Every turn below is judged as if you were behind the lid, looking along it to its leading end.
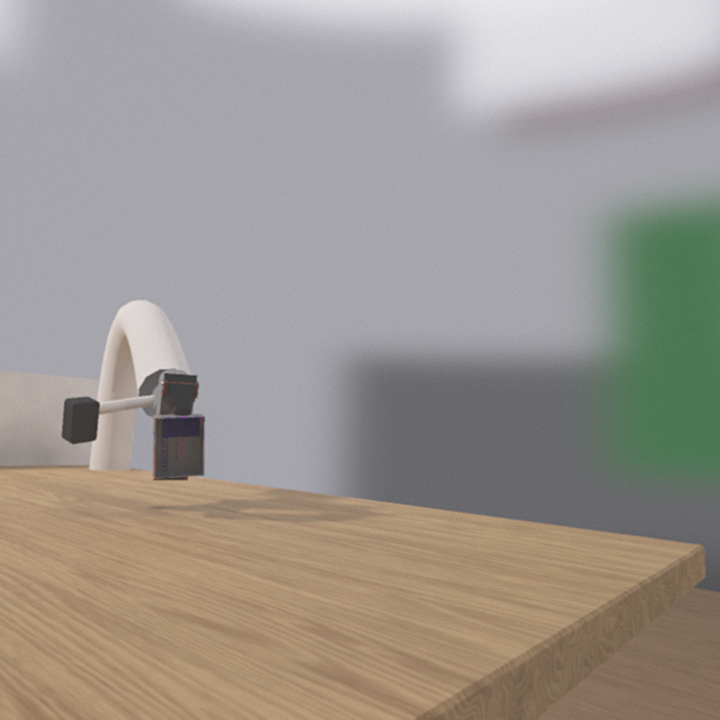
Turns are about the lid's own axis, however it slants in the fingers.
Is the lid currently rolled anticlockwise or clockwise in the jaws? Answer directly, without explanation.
Clockwise
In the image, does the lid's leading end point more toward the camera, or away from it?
Toward
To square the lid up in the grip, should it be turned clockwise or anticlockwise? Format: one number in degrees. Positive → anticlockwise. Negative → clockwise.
4
